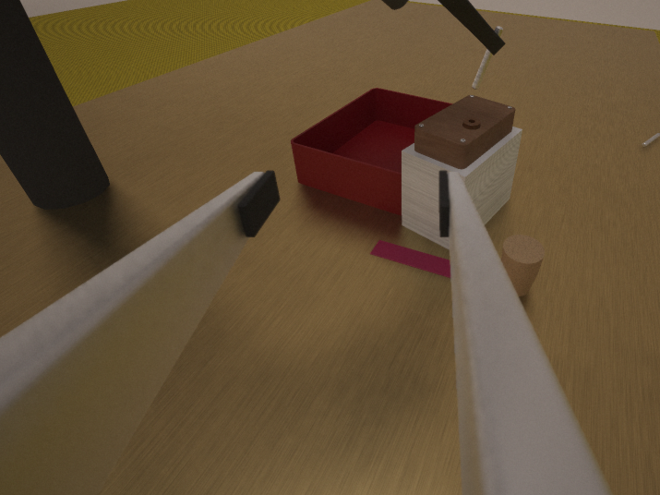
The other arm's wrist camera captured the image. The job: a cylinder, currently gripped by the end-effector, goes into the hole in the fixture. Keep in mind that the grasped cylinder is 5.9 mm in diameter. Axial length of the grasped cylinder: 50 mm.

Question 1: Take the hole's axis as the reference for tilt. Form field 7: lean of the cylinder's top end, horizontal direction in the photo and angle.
Right, 16°

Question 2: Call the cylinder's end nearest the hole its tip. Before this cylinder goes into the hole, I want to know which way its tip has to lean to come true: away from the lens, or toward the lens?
Away from the lens
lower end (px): (474, 88)
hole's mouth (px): (471, 121)
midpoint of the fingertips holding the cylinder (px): (496, 45)
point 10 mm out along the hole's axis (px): (473, 110)
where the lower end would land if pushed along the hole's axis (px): (471, 120)
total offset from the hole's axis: 0.7 mm
